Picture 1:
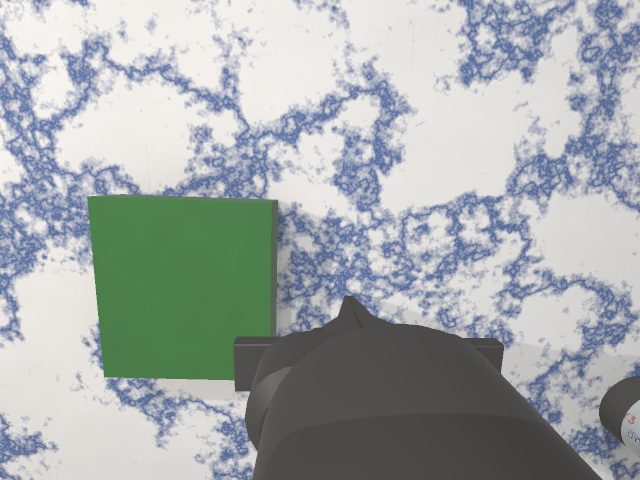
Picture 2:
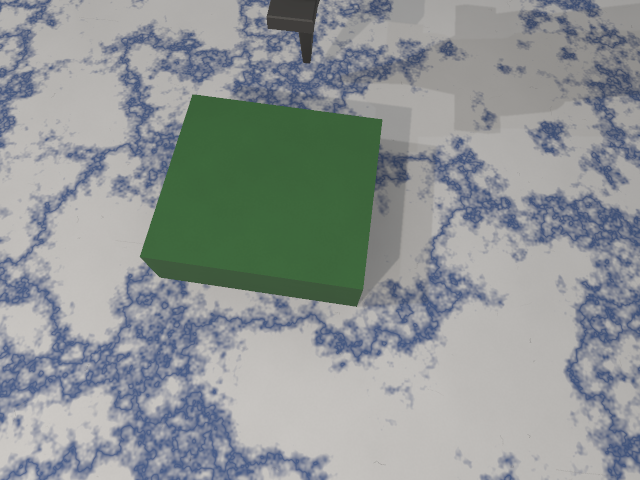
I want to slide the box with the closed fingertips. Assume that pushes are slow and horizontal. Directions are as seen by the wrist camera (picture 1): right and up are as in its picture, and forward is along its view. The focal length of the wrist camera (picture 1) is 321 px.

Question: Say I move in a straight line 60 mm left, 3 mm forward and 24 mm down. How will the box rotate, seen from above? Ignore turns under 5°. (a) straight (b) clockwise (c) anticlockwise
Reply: b

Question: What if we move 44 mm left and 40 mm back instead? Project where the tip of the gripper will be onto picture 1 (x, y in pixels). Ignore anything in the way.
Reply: (246, 317)

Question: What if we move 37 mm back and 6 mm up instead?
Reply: (356, 300)

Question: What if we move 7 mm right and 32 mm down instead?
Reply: (362, 358)

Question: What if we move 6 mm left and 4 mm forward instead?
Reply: (337, 297)
